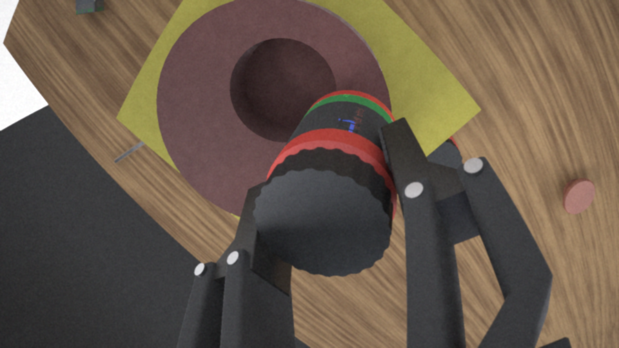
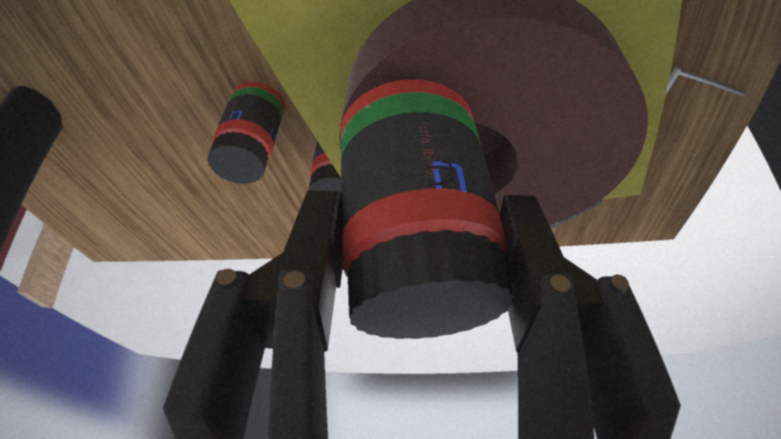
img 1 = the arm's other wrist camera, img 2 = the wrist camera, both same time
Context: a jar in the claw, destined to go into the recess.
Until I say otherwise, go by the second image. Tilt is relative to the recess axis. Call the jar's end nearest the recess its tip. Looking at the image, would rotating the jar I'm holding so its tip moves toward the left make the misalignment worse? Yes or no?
Yes
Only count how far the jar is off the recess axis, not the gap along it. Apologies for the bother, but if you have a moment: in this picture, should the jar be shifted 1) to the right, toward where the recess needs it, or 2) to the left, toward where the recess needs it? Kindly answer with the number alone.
1
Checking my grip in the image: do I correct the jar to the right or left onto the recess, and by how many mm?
Right, 17 mm
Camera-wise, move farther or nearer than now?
Farther
